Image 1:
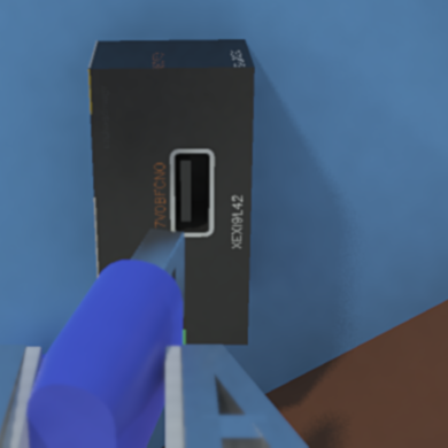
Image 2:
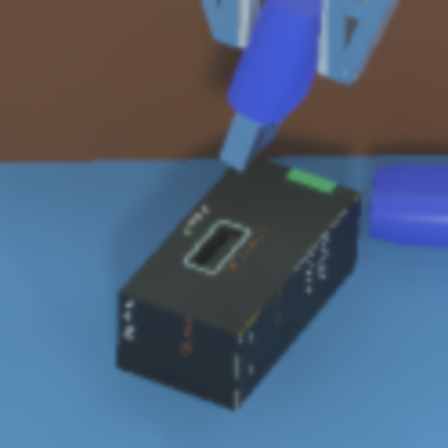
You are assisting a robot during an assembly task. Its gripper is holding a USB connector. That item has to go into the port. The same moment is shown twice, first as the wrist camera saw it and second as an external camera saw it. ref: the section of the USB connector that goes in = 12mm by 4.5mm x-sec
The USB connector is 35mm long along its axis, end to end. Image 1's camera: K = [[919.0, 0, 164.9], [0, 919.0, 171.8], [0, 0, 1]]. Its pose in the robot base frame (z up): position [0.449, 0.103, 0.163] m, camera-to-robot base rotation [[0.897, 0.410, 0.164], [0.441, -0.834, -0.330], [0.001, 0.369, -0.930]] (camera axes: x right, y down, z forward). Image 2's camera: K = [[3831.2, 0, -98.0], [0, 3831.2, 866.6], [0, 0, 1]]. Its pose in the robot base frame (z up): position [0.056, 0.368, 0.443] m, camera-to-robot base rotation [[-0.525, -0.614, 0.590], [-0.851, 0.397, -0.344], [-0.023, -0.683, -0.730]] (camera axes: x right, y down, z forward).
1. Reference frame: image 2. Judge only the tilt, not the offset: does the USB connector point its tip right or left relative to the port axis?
left
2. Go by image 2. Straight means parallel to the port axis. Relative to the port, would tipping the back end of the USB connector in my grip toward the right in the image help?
No
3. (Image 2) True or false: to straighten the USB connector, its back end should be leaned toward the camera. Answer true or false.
false
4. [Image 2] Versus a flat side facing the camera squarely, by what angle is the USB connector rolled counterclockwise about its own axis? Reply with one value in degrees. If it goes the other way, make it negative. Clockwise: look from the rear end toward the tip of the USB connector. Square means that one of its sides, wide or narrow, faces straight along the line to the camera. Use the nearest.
-15.2
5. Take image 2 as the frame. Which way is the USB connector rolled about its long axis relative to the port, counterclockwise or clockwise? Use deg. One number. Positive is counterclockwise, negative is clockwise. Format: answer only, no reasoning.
-0.6
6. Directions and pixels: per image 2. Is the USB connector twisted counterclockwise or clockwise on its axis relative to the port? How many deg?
0.6° clockwise
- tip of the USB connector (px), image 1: (167, 272)
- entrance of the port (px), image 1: (192, 193)
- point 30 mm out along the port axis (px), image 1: (199, 294)
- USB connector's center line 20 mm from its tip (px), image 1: (119, 360)
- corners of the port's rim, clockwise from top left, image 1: (173, 152), (210, 152), (209, 232), (174, 233)
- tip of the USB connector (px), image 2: (247, 147)
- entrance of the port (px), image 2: (217, 246)
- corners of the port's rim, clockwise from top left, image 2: (221, 222), (248, 231), (212, 272), (185, 262)
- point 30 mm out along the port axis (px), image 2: (224, 100)
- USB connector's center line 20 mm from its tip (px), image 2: (281, 57)
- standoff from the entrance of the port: 21 mm
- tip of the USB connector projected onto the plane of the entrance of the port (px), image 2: (241, 247)
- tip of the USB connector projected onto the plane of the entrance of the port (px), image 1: (167, 206)
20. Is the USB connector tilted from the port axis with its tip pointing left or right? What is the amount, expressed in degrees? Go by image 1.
15.0° right
